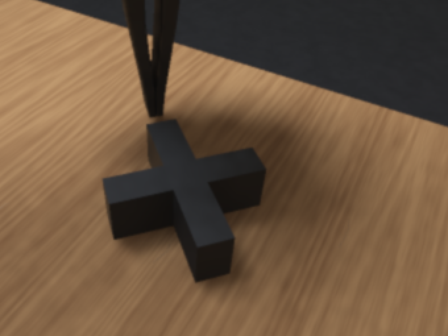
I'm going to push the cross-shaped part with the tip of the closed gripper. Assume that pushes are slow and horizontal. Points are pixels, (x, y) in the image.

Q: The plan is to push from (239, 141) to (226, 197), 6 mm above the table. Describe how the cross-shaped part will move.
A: It slides, and turns clockwise by about 25° (seen from above).
